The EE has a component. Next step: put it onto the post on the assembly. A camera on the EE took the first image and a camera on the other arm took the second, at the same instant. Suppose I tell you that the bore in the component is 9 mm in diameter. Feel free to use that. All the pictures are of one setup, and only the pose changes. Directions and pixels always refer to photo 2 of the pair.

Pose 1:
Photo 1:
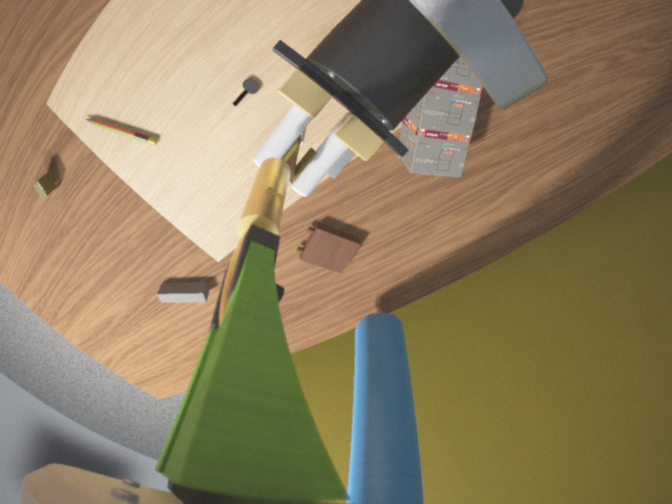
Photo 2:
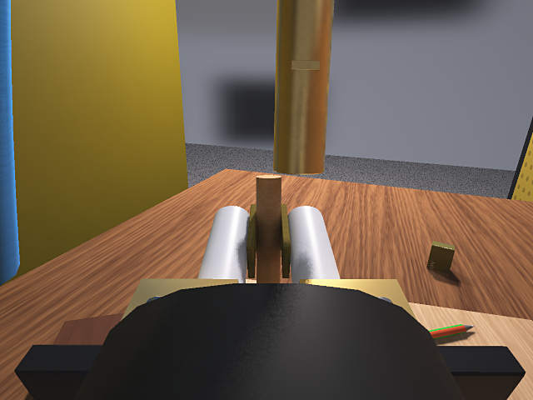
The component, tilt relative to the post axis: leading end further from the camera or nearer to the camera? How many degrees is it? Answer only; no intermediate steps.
2° further
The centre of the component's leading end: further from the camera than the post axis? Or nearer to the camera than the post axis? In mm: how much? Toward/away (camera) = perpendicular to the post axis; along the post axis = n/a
4.9 mm nearer
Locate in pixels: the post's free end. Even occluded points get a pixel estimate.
(268, 176)
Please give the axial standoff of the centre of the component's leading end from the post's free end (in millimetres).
2.4

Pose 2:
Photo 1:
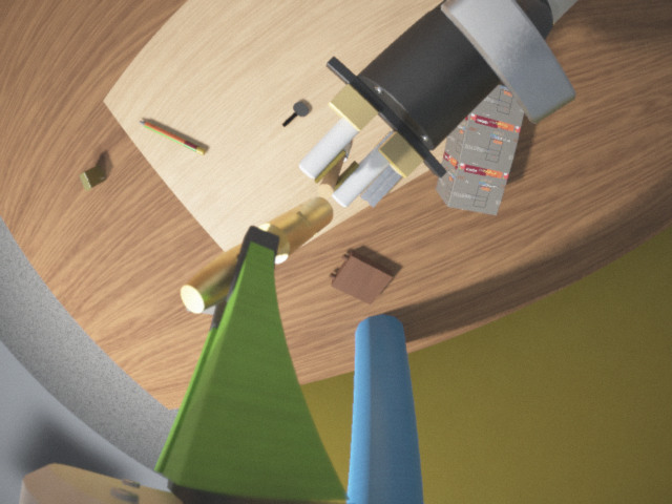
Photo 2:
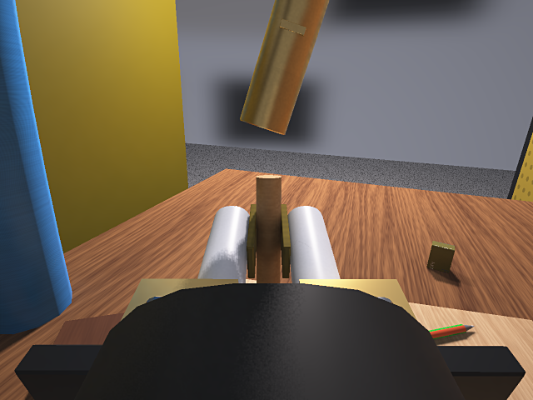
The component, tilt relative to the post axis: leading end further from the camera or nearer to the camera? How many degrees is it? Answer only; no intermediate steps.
2° further
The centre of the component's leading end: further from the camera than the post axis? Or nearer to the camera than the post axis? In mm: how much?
3.2 mm further
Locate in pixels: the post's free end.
(268, 176)
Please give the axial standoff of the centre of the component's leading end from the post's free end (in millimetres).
15.5

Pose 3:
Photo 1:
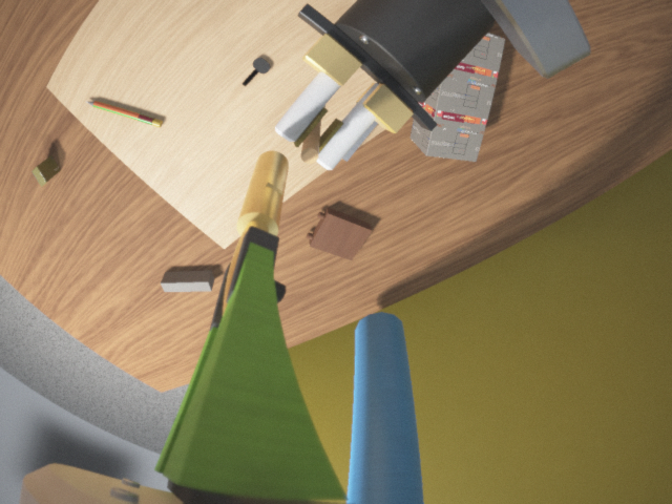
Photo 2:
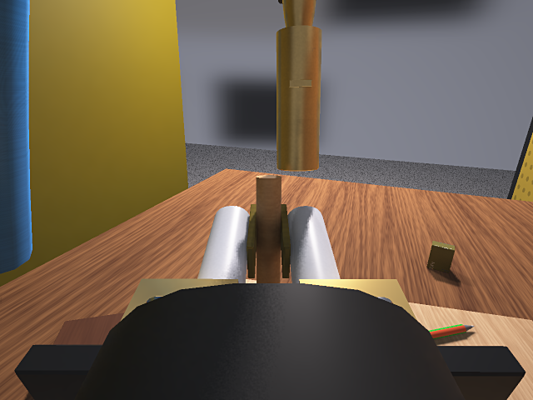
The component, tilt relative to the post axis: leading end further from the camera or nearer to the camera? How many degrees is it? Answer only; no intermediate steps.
1° further
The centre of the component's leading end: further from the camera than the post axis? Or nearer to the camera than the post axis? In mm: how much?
14.9 mm further
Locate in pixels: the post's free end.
(268, 176)
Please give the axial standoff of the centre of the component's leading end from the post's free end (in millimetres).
1.2

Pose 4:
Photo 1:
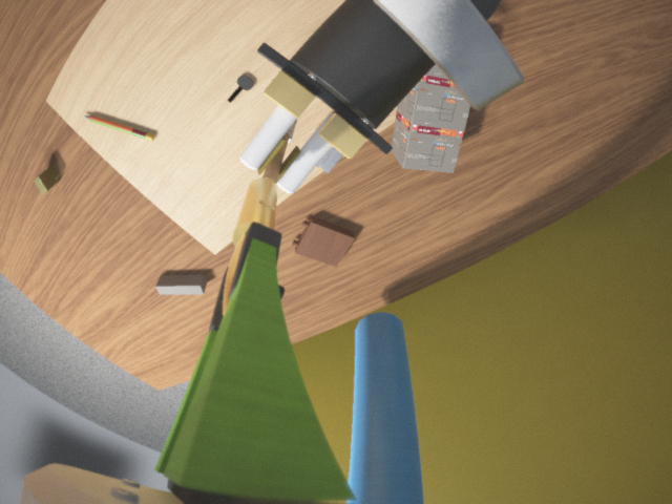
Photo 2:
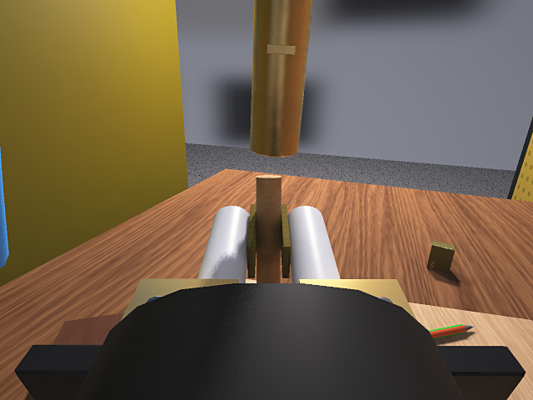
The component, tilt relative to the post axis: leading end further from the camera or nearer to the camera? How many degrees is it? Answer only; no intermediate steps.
14° further
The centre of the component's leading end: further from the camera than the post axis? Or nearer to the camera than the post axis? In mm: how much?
0.1 mm further
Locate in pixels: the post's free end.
(268, 176)
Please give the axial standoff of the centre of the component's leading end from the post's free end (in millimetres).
8.6
